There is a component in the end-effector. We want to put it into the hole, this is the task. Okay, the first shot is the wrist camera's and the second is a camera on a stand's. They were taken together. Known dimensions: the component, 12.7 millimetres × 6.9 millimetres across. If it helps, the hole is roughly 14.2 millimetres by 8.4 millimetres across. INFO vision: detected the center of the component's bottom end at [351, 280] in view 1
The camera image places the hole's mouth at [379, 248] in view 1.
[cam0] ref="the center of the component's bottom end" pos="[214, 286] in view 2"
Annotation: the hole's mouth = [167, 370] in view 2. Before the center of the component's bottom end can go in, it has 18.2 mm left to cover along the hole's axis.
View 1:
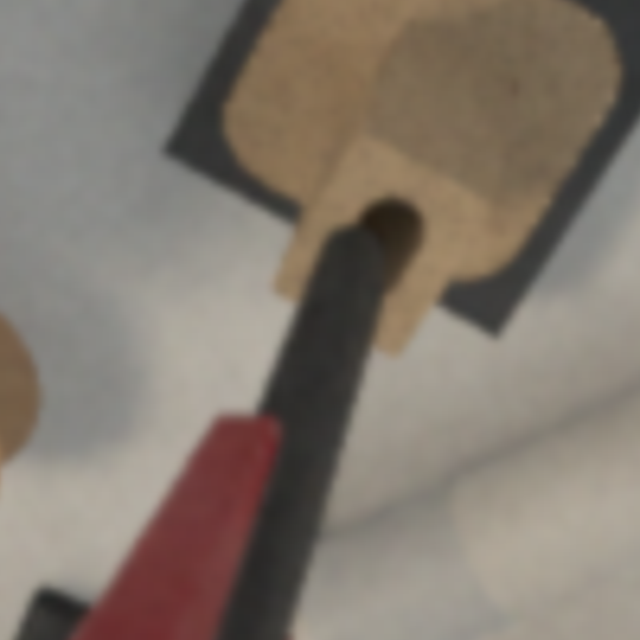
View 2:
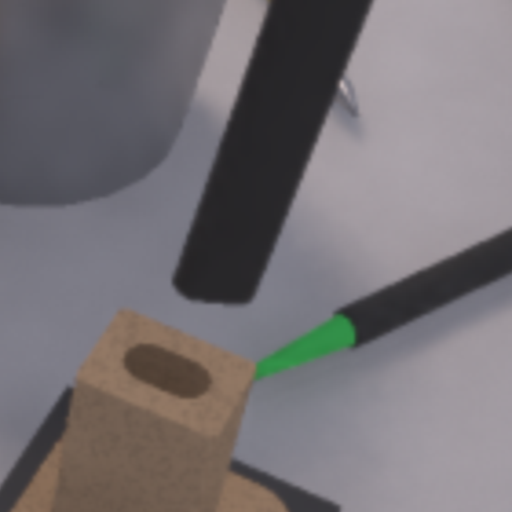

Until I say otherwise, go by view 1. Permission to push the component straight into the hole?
Not yet. Tilt the component's tail end 5 degrees further from the camera, pivoting on its tip. Twist it 29 degrees clockwise, as seen from its tail end. Shift the component 2 mm to the right and 4 mm further from the camera. Then guide it straight in.
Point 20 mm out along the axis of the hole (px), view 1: [355, 322]
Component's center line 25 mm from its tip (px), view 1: [321, 367]
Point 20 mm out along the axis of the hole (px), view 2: [188, 279]
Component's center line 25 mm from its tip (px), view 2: [259, 165]
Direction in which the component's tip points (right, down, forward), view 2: [-0.16, 0.68, 0.71]
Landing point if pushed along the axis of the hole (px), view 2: [193, 368]
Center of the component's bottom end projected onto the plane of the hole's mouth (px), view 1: [374, 215]
